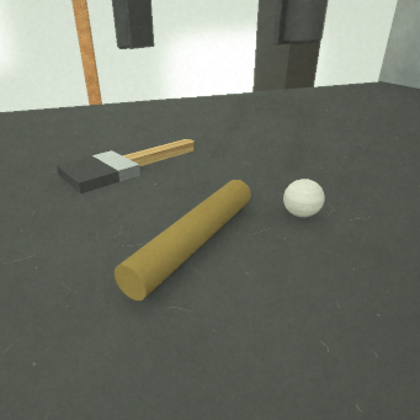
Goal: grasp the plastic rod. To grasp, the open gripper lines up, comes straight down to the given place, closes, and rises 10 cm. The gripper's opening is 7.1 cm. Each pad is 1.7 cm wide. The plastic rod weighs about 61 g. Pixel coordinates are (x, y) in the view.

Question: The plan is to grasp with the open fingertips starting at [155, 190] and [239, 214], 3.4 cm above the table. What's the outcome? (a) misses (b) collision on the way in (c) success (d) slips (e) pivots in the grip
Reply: a
